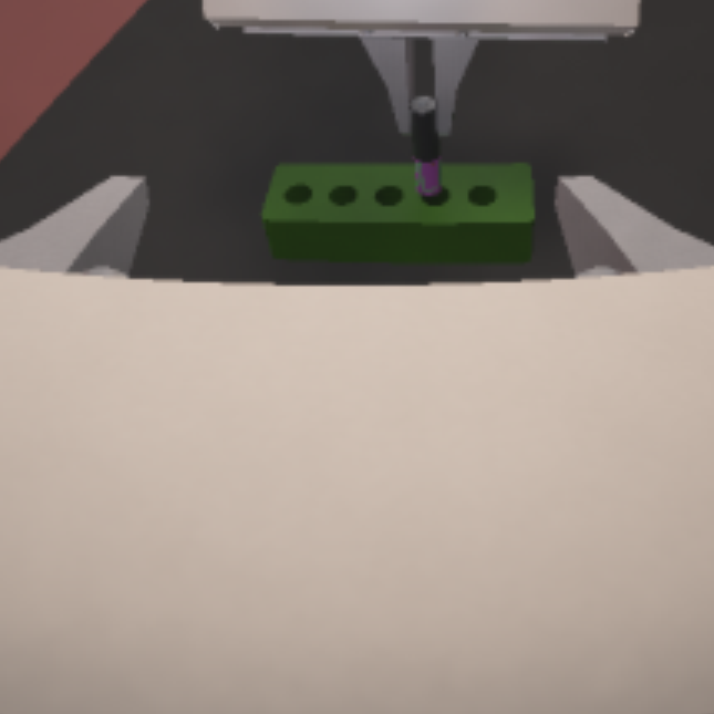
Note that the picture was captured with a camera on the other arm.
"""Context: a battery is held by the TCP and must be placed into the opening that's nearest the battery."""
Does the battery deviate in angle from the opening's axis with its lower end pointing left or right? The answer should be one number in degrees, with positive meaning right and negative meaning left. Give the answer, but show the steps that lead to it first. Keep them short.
Lower end at (429, 187)
30 mm back along its center line: (425, 132)
If it were straight, that would be at (425, 131)
The difference has a component of 0.4 px left
At about 2.57 px/mm, that's 0.4 / 2.57 = 0.2 mm
Its upper end leans asin(0.2 / 30) = 0° that way
So: 0
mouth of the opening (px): (435, 195)
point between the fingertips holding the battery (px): (425, 133)
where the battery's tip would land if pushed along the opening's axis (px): (429, 190)
